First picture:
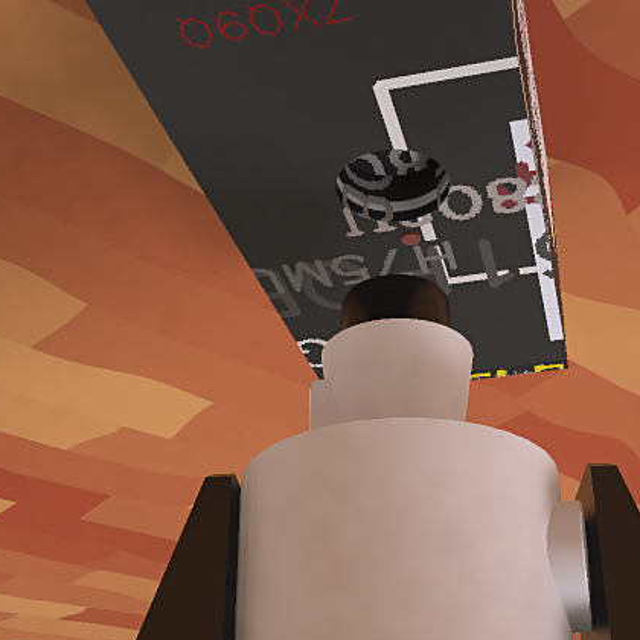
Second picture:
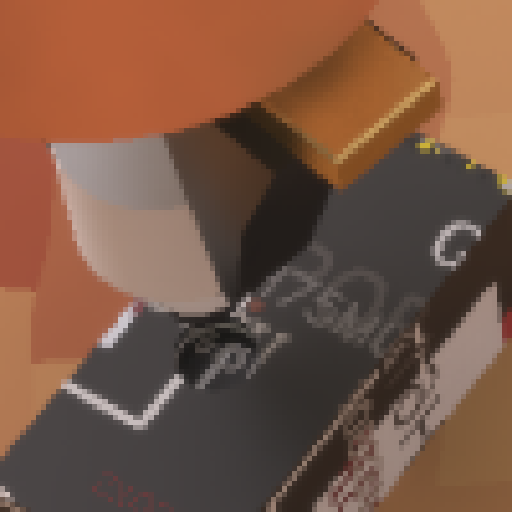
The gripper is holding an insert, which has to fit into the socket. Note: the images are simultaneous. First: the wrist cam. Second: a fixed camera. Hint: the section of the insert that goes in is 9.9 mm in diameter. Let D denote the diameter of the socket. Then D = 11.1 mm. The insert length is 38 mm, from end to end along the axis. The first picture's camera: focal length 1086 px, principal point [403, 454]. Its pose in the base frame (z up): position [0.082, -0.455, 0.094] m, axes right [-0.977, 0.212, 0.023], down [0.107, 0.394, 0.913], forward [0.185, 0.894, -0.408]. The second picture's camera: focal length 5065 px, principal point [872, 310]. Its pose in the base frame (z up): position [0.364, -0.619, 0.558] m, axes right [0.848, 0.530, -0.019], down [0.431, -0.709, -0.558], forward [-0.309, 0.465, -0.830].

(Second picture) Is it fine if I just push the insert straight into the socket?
Yes. It's lined up and straight, so guide it straight in.
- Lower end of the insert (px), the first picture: [395, 302]
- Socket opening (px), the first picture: [393, 187]
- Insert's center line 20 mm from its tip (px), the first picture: [400, 504]
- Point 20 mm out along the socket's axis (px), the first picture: [397, 368]
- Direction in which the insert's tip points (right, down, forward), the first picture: [-0.02, -0.91, 0.41]
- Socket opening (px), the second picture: [217, 353]
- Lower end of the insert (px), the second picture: [203, 295]
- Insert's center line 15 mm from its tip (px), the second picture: [187, 226]
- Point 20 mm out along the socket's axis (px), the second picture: [196, 263]
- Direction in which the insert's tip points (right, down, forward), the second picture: [0.02, 0.56, 0.83]
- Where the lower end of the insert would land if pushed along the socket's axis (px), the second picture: [217, 353]
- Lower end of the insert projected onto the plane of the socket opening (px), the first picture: [393, 187]
